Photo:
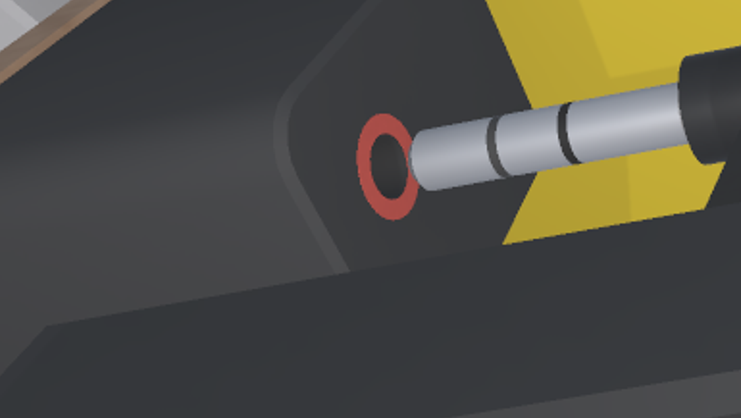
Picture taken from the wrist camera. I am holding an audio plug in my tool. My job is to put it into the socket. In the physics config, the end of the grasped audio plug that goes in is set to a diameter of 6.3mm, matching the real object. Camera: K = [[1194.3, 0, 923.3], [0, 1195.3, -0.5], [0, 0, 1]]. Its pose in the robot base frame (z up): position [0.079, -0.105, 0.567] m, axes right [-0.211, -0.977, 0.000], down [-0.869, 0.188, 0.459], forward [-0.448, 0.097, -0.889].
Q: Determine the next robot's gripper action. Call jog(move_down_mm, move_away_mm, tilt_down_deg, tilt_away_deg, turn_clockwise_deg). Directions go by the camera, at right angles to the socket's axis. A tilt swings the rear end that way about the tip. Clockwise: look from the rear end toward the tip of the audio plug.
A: jog(-0.1, -0.3, 0, 0, 0)

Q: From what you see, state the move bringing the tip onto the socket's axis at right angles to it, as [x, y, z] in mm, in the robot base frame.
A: [0.2, 0.0, 0.2]

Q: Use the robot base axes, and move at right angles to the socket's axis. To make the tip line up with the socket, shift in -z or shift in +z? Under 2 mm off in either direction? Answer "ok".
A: ok

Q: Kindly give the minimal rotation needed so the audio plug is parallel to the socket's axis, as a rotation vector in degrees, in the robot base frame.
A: [0, 0, 0]

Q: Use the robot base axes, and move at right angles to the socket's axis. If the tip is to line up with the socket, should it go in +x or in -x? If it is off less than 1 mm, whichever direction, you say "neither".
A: neither

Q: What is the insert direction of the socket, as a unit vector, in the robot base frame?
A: [0.00, 1.00, 0.00]

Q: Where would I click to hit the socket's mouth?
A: [389, 166]

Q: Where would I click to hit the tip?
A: [419, 162]

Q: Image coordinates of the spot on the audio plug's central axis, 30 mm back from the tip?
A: [697, 110]

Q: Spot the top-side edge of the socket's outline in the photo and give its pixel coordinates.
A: [383, 133]

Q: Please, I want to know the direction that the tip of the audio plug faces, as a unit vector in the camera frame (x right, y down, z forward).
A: [-0.98, 0.19, 0.10]

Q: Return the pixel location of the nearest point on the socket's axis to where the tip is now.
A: [418, 161]

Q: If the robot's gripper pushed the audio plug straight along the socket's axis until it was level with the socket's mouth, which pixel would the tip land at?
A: [390, 167]
